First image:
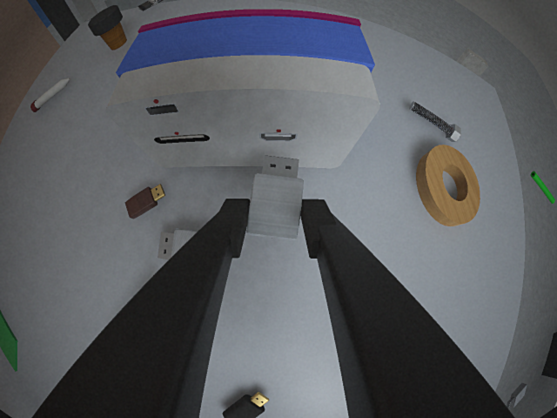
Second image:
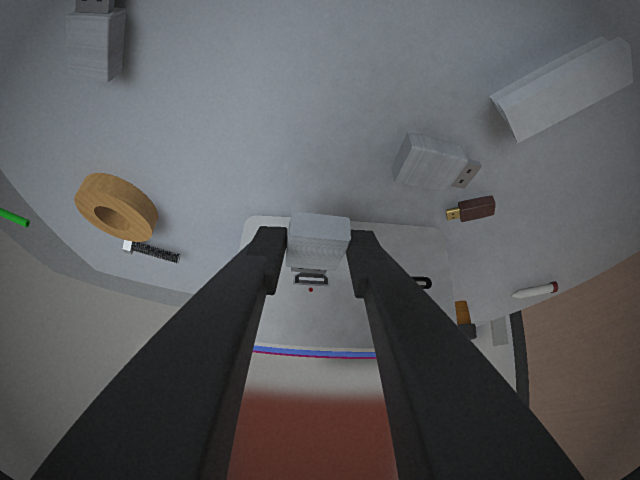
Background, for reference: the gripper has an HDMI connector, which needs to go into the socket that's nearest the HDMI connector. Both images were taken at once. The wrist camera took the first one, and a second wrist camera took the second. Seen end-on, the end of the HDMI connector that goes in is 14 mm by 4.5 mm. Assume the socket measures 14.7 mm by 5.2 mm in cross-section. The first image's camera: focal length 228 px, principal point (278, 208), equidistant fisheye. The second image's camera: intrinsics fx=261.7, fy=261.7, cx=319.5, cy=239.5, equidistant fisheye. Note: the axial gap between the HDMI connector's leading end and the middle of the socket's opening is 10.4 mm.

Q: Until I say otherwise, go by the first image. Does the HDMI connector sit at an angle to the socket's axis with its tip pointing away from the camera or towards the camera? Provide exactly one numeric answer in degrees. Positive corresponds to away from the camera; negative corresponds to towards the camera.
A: -1
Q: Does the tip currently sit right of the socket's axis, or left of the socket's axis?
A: Right
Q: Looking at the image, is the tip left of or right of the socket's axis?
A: Right
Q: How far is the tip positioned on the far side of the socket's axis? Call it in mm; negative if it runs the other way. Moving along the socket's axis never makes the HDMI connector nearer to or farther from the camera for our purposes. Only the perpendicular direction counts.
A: 1
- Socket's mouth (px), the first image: (278, 137)
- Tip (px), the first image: (281, 159)
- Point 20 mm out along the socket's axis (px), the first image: (277, 180)
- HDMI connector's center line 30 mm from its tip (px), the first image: (272, 231)
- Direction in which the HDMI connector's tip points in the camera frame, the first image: [0.12, -0.97, 0.21]
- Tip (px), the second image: (308, 268)
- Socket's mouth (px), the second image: (311, 278)
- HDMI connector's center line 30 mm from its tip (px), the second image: (319, 229)
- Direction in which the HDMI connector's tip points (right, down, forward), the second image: [-0.16, 0.49, 0.86]
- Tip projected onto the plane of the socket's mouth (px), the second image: (308, 277)
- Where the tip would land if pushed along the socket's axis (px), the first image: (281, 137)
